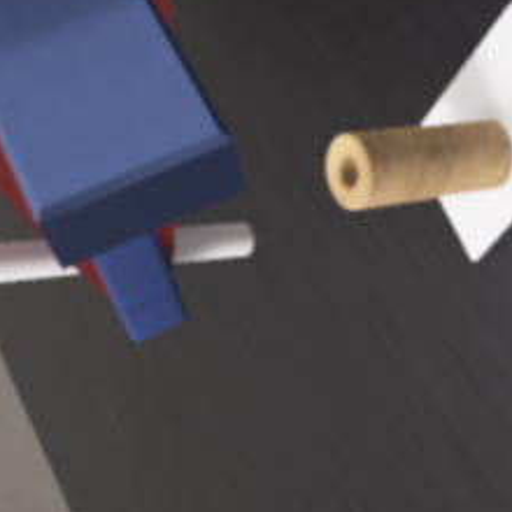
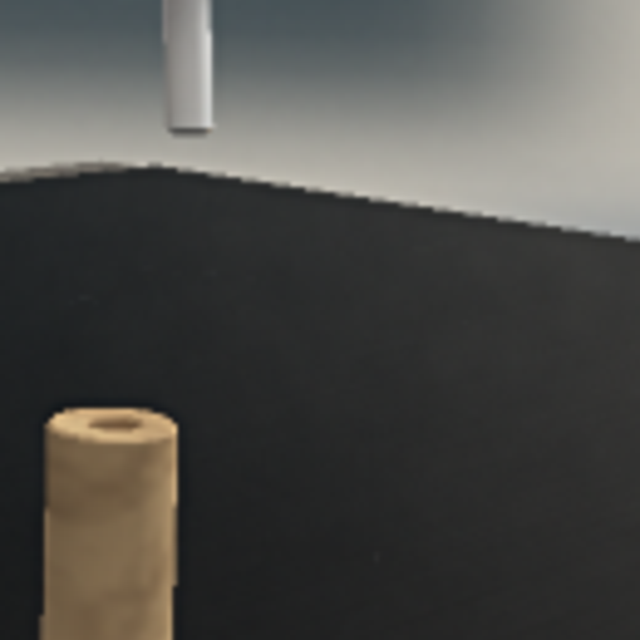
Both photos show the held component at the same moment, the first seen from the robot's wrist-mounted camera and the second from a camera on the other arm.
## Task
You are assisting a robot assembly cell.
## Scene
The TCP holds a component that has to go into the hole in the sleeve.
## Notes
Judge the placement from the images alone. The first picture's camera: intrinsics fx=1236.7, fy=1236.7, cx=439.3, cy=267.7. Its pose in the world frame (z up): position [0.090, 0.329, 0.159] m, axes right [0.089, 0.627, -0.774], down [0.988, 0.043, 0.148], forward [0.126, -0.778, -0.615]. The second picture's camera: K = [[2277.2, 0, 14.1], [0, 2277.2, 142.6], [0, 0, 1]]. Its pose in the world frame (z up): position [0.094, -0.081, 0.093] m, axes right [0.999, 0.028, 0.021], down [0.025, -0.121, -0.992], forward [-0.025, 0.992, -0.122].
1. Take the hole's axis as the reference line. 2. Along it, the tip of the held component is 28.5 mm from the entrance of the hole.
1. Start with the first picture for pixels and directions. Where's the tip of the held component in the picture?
(247, 238)
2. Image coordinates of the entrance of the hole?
(347, 171)
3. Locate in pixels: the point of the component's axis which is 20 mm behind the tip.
(131, 249)
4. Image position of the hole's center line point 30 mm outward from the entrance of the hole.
(194, 190)
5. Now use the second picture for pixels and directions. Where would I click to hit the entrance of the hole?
(112, 422)
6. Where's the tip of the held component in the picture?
(189, 134)
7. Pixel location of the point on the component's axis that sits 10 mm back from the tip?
(187, 41)
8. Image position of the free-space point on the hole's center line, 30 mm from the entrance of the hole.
(120, 133)
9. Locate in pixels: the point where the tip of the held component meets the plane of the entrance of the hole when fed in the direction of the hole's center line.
(181, 395)
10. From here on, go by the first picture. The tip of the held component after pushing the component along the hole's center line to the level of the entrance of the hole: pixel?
(395, 215)
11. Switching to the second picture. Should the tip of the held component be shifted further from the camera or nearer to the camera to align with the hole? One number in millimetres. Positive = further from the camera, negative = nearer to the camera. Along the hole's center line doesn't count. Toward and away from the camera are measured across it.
-13.2
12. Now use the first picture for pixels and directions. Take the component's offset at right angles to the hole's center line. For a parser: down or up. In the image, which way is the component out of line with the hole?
down
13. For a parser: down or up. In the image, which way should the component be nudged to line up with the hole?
up
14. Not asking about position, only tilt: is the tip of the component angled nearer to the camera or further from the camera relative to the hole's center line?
further
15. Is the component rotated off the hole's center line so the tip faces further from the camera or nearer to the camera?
further
